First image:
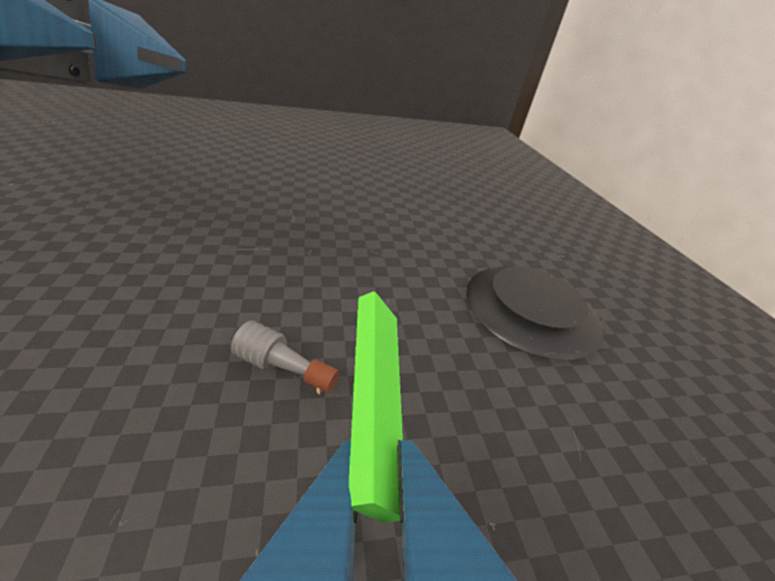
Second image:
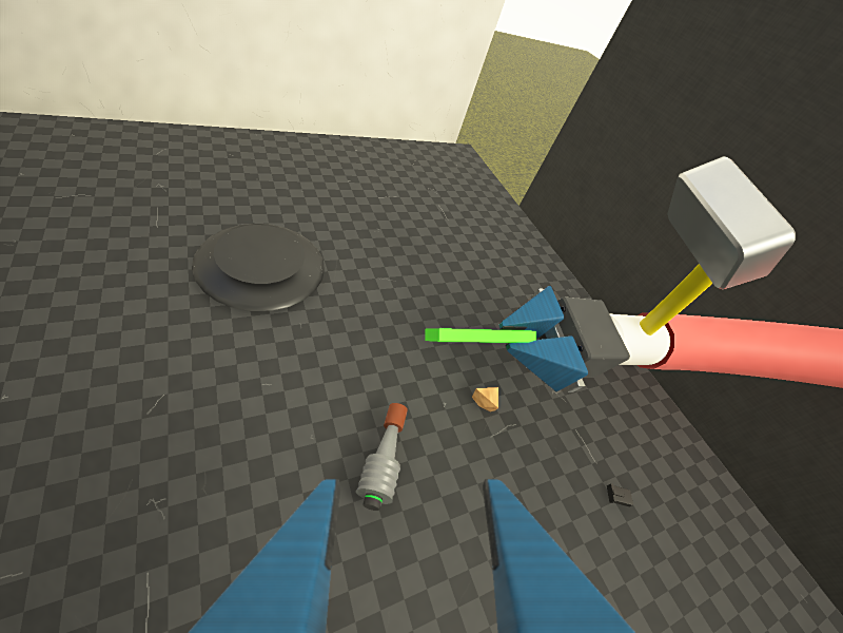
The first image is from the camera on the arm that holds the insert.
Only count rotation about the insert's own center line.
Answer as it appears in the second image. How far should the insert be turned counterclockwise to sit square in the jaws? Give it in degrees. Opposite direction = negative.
+29

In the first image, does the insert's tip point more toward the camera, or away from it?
Away
